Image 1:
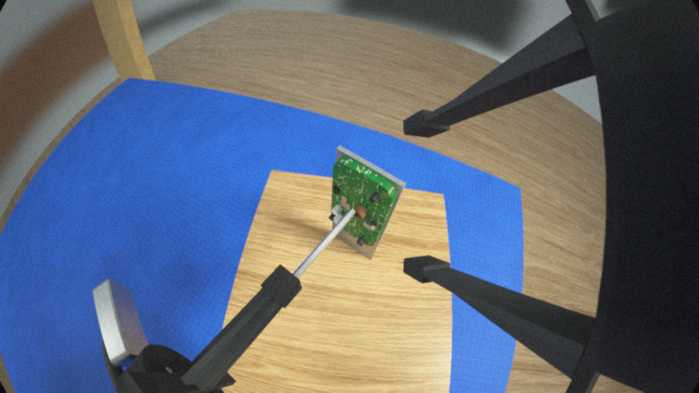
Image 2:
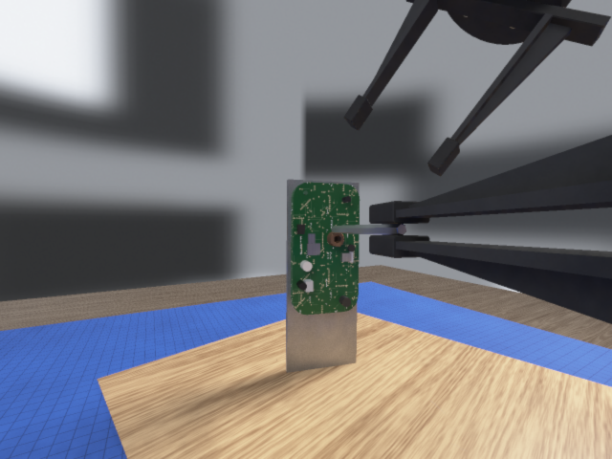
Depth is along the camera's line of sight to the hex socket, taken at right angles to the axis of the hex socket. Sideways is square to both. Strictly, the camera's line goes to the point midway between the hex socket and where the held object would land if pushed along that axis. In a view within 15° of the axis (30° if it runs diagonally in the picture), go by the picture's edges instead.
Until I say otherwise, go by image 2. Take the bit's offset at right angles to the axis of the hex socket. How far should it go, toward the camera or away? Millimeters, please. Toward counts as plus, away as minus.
-4.4 mm
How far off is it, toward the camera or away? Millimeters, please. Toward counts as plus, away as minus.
+4.4 mm
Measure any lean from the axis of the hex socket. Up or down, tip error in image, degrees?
Down 2°
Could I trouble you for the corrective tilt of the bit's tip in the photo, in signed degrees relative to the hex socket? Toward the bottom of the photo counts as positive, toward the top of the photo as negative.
-2°
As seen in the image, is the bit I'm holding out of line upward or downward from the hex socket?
upward
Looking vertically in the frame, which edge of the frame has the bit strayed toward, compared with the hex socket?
The top edge
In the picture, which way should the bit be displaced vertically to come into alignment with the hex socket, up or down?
Down
